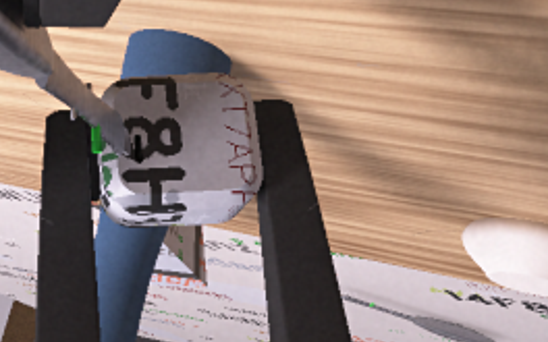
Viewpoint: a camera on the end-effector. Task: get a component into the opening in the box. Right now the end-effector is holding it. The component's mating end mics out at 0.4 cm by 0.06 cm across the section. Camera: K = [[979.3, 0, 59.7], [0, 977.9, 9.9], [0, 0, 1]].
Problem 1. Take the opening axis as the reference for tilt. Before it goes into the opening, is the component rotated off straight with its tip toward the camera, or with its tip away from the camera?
It's rotated with its tip away from the camera.
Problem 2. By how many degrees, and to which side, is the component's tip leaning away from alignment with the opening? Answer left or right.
17 degrees, right
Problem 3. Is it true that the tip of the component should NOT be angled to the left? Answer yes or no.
no
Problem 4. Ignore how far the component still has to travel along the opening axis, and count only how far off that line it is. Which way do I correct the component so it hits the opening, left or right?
right
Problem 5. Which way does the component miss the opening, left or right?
left
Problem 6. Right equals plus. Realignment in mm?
1.5 mm
